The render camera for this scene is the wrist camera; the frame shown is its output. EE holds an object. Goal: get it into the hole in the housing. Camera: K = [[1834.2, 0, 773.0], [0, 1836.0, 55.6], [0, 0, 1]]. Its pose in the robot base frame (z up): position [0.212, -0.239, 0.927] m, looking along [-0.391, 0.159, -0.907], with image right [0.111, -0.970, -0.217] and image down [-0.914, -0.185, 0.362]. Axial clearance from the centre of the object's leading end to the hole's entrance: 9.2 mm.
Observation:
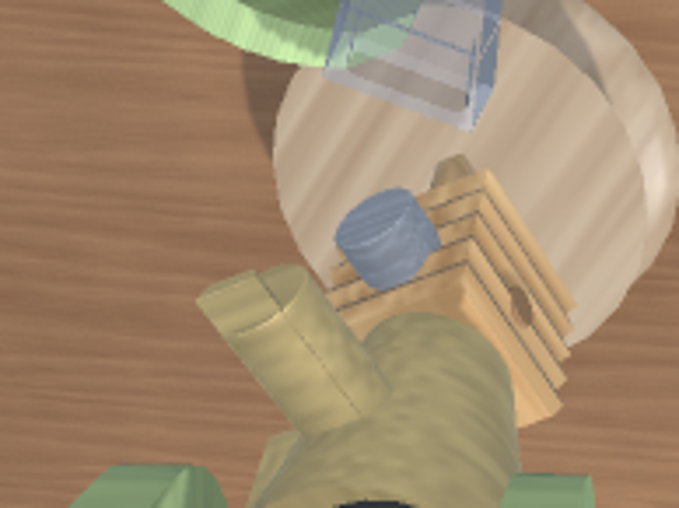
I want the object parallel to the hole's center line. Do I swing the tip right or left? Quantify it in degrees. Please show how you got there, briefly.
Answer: Tip at (478, 193)
30 mm back along its center line: (414, 474)
If it were straight, that would be at (451, 479)
The difference has a component of 37.5 px left
At about 16.16 px/mm, that's 37.5 / 16.16 = 2.3 mm
Its rear end leans asin(2.3 / 30) = 4° that way, so its tip points right
So: 4° left

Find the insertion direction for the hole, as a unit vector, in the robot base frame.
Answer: [0.15, 0.31, -0.94]

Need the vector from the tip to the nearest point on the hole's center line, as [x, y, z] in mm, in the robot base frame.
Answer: [3.6, 5.7, 2.4]

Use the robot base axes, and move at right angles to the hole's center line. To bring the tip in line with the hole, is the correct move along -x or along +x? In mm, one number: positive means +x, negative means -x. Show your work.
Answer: Move right ≈ -6.4 mm, along [-0.07, -0.94, -0.32]
Move farther from the camera ≈ -3.1 mm, along [-0.99, 0.12, -0.12]
x: -6.4 × -0.07 + -3.1 × -0.99 = 3.5 mm
So: 3.5

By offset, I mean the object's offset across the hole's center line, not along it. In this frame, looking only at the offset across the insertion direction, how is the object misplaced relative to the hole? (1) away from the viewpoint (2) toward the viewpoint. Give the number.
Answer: 1

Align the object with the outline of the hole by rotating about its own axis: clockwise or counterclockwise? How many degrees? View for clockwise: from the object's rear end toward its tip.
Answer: 38° counterclockwise

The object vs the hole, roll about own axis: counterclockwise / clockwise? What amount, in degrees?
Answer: 38° clockwise

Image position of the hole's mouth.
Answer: (408, 82)

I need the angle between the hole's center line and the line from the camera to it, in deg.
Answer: 34

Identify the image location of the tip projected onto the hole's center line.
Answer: (397, 150)

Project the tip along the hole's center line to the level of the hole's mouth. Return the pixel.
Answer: (485, 124)
